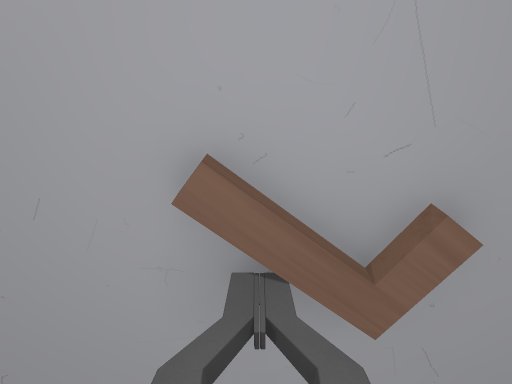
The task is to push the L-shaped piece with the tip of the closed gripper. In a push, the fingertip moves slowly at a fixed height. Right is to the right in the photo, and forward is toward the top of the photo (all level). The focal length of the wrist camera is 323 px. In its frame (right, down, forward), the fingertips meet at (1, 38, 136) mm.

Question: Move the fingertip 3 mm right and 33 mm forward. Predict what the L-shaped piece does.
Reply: It slides, and turns clockwise by about 30° (seen from above).

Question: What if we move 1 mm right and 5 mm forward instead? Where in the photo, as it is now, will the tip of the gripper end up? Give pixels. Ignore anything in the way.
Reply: (261, 272)

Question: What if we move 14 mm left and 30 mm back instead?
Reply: (227, 337)
